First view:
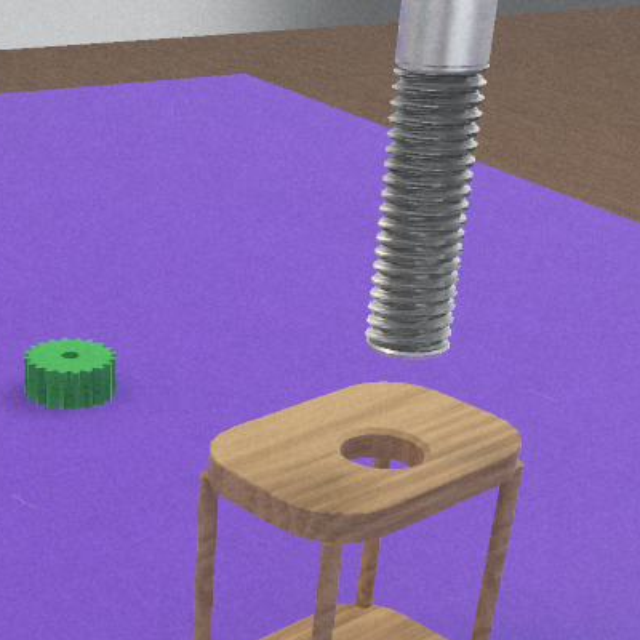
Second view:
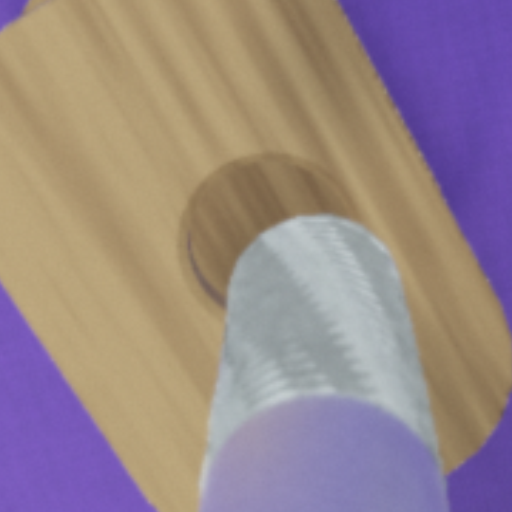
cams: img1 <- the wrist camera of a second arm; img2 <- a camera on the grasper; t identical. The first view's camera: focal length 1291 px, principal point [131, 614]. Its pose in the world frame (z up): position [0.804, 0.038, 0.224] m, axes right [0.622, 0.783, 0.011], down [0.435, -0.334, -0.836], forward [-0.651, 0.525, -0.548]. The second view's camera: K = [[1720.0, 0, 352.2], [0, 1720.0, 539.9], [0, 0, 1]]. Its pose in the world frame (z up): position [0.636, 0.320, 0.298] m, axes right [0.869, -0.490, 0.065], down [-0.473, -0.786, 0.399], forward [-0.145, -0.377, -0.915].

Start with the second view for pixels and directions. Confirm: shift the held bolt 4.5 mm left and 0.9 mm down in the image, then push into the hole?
No. Tilt the held bolt's rear end 2 degrees right, pivoting on its leading end. Then make that move, and guide it straight in.
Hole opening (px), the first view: [382, 447]
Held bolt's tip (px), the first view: [406, 346]
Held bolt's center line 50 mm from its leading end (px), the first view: [434, 123]
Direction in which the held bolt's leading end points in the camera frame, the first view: [-0.01, 0.86, 0.52]
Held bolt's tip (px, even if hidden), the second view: [316, 299]
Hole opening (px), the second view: [270, 246]
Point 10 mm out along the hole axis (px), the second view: [272, 266]
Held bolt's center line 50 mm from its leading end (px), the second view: [321, 455]
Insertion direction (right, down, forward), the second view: [-0.06, -0.40, 0.91]
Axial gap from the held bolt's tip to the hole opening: 28.6 mm
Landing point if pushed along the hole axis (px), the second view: [306, 238]
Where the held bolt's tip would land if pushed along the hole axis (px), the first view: [391, 455]
